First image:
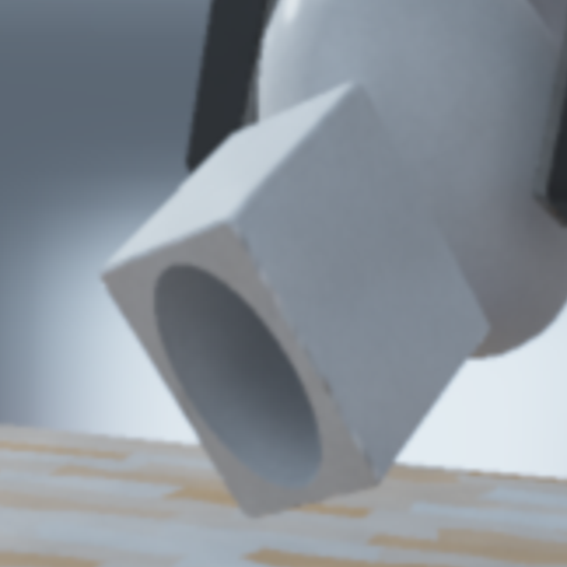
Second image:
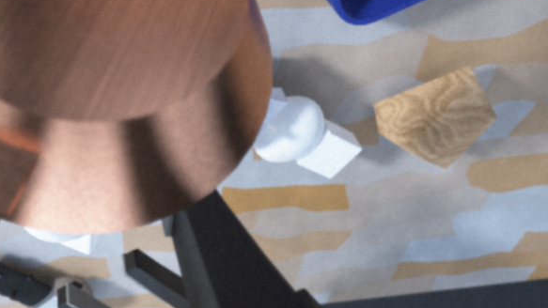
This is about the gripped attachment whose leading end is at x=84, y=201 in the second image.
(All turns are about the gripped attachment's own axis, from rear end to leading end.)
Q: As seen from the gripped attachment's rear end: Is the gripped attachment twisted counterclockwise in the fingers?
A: No

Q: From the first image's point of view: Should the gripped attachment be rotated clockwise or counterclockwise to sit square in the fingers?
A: Clockwise

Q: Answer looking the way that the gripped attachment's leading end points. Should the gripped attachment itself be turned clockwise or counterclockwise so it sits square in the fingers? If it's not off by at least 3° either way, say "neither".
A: Counterclockwise

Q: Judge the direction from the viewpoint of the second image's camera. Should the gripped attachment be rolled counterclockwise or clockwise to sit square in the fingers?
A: Counterclockwise
